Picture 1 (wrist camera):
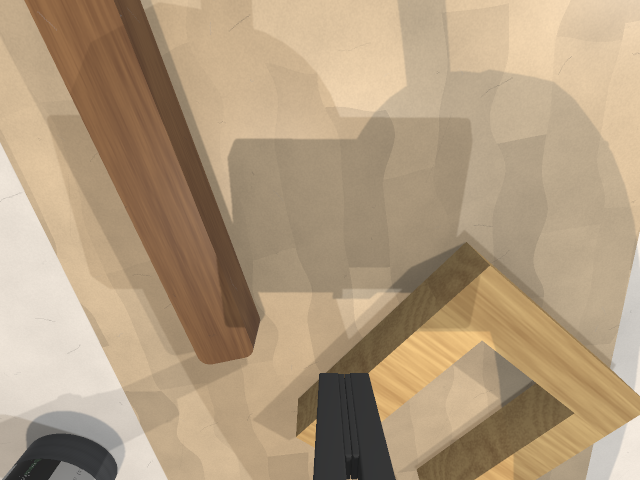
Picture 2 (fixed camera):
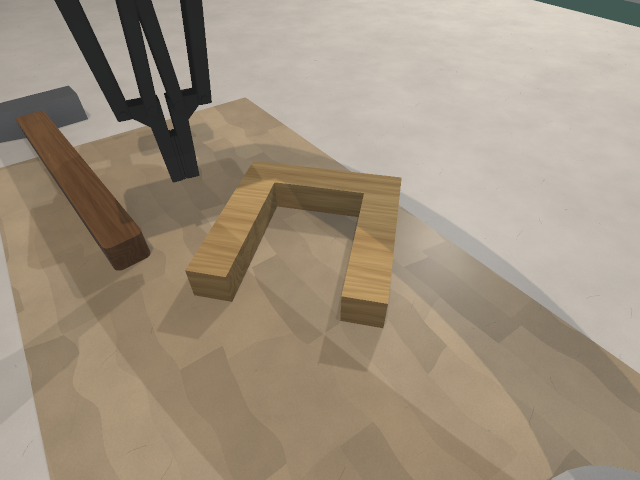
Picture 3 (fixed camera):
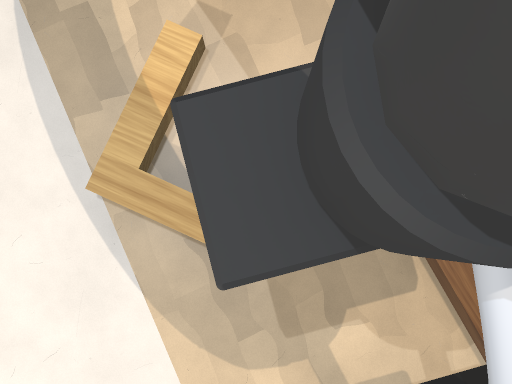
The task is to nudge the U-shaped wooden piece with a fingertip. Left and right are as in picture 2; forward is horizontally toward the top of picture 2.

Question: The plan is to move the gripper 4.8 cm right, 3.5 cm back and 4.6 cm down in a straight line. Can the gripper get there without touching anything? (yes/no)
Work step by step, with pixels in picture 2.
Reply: Path of the gripper's tip: (184, 175) to (259, 262)
Height above the table: 4.8 cm to 0.2 cm
After 4.0 cm, a finger hits the U-shaped wooden piece at (225, 217).
Answer: no
